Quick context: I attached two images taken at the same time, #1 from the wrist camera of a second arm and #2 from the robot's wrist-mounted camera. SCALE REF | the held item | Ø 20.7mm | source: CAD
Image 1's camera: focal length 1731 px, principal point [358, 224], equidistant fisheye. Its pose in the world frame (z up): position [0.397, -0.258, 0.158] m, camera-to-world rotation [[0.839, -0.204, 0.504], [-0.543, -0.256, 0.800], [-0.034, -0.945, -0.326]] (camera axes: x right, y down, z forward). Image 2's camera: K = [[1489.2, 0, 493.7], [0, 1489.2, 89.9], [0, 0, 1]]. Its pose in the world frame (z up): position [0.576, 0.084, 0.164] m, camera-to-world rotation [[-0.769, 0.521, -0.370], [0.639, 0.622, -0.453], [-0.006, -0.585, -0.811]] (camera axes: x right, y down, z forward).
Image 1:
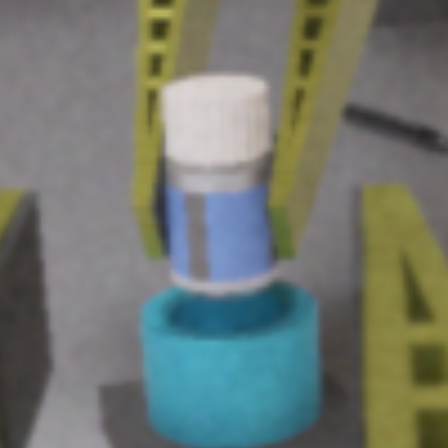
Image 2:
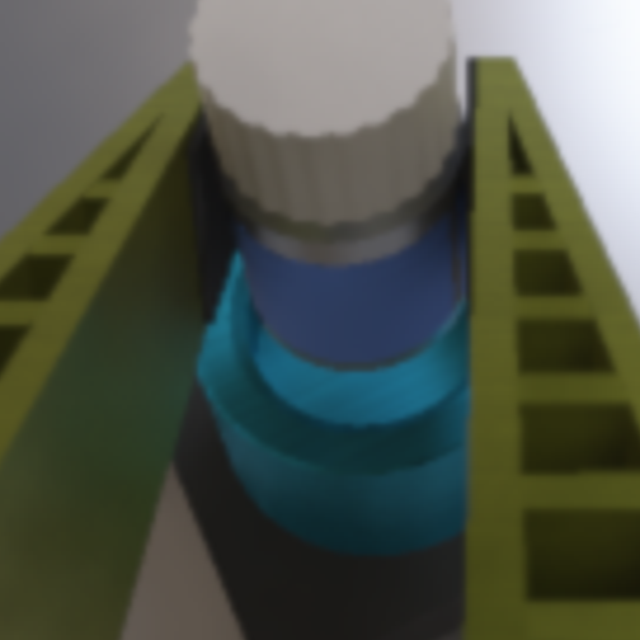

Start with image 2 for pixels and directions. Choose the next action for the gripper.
It's lined up and straight, so guide it straight in.
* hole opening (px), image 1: [228, 306]
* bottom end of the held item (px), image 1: [226, 282]
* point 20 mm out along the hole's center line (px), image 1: [221, 210]
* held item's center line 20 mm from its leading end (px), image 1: [220, 185]
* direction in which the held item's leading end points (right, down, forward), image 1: [0.03, 0.94, 0.33]
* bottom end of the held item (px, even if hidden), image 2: [362, 281]
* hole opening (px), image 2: [366, 304]
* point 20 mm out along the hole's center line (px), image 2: [349, 196]
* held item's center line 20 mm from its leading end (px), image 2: [344, 167]
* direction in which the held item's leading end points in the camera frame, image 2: [0.01, 0.59, 0.81]
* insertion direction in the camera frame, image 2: [0.01, 0.59, 0.81]
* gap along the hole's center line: 5.0 mm
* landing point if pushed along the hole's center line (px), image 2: [366, 306]
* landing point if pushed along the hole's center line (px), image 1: [228, 306]
